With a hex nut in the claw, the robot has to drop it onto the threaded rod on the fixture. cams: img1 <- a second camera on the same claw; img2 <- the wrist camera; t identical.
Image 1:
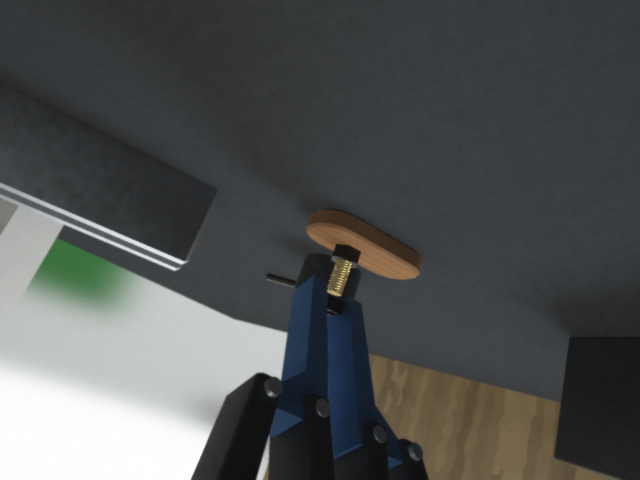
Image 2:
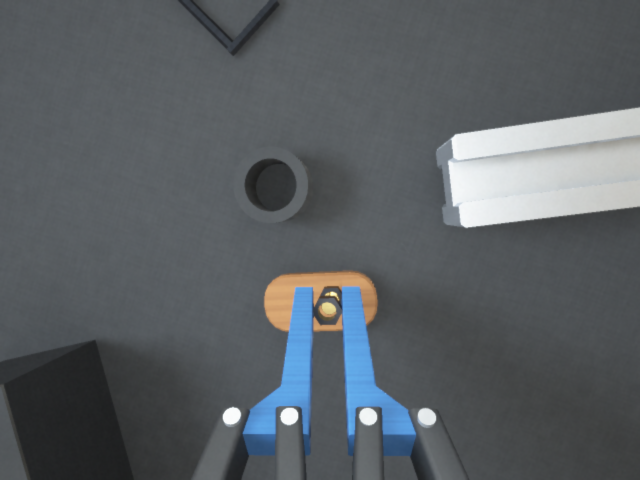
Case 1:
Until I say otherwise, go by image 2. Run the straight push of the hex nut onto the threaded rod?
Yes. It's lined up and straight, so slide it straight on.
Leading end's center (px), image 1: [332, 298]
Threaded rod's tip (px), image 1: [333, 293]
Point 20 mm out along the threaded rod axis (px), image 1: [315, 347]
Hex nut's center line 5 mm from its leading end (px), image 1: [328, 311]
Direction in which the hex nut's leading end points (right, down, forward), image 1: [0.32, -0.89, 0.32]
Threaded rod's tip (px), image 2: [329, 307]
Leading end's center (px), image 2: [328, 308]
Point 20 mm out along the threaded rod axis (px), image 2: [324, 321]
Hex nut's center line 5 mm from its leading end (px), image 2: [327, 311]
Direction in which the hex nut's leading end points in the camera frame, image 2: [0.11, -0.07, 0.99]
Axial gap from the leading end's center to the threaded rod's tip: 2.1 mm
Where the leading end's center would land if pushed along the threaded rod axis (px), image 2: [328, 307]
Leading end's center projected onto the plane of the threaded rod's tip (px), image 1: [334, 293]
